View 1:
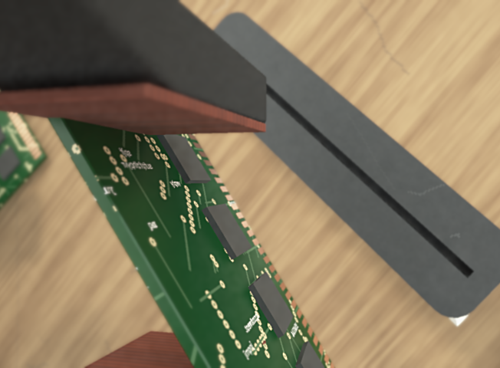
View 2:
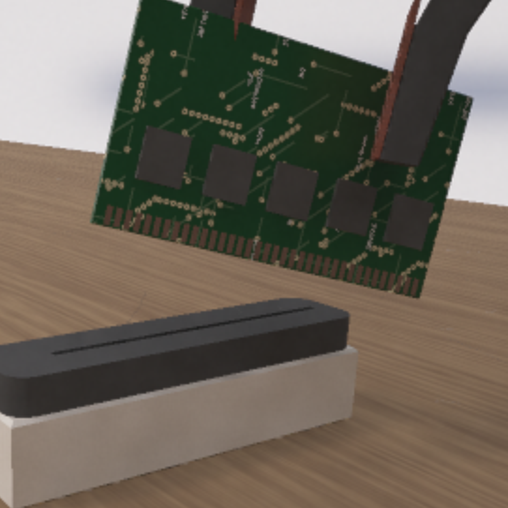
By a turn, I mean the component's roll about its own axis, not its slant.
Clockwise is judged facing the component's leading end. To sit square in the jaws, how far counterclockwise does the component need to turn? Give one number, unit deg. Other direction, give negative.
32

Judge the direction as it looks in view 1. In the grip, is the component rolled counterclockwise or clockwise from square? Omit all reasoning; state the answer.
counterclockwise
